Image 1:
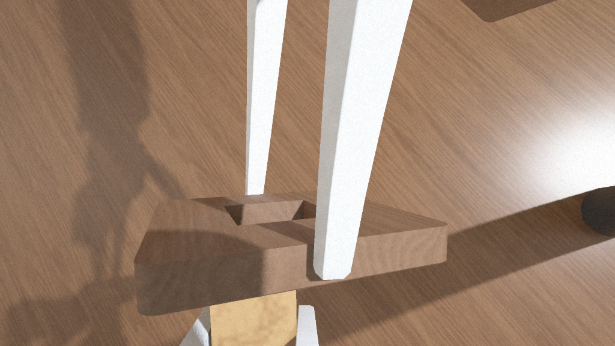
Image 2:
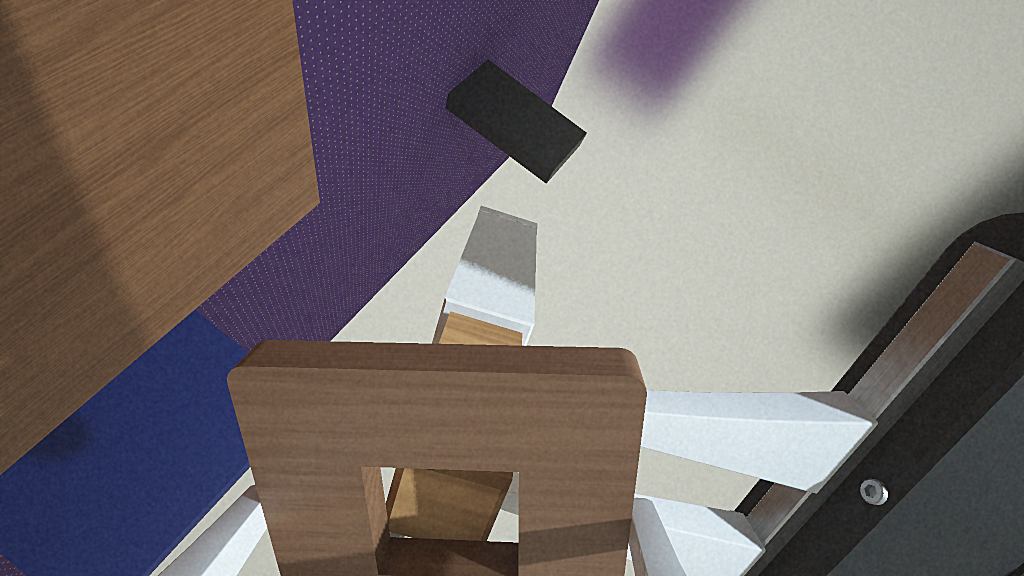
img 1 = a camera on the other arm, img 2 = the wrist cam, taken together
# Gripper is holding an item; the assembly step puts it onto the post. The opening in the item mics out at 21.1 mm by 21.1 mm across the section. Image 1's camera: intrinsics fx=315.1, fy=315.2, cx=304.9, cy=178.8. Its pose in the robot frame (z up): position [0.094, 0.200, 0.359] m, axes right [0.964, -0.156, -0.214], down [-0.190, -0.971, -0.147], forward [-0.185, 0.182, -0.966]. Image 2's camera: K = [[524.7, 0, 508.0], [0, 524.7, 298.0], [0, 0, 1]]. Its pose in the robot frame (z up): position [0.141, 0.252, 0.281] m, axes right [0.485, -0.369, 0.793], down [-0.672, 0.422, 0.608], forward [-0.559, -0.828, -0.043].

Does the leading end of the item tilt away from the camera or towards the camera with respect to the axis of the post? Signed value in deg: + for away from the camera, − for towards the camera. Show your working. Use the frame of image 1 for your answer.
If it were straight, the item would be seen about 73° from end-on
It's seen about 73° from end-on
Its rear end leans 73 - 73 = 0°
So: 0
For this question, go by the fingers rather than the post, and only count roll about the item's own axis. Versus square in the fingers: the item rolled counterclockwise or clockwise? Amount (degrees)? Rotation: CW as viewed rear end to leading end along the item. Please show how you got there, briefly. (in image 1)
Across its leading end, its midline runs from x=152, y=255 to x=373, y=228
Square in the fingers, that would run from x=152, y=255 to x=373, y=228
So it's rolled about 0°
So: 0 degrees
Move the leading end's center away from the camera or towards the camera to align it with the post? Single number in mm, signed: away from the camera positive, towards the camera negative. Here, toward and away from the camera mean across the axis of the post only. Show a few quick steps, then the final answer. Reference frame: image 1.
Image 1: leading end at x=277, y=239, post at x=256, y=240
Image 2: leading end at x=451, y=490, post at x=441, y=511
Let g be the gap along the axis, d the offset away from image 1's camera, and s the offset to the right in image 1
s ≈ 4.8 mm
In image 1 it looks -0.1 mm out along the axis: 0.96 g + 0.29 d - 0.01 s = -0.1
In image 2 it looks 0.8 mm across the axis (right is positive): -1.0 d + 0.02 s = 0.8
Solving: g = 0.2 mm, d = -0.7 mm
So: 0.7
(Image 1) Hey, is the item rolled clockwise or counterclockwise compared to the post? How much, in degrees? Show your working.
Across its leading end, its midline runs from x=152, y=255 to x=373, y=228
Matched to the post, that would run from x=161, y=243 to x=387, y=236
So it's rolled about 18° counterclockwise
So: 18 degrees counterclockwise
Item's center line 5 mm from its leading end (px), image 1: x=276, y=218
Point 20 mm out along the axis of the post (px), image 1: x=253, y=153
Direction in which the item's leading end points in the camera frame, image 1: [0.01, 0.99, 0.10]
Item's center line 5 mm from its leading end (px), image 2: x=446, y=516
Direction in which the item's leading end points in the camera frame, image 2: [0.06, -0.42, 0.91]
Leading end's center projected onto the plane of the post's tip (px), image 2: x=451, y=489
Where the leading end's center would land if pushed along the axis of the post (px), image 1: x=277, y=240
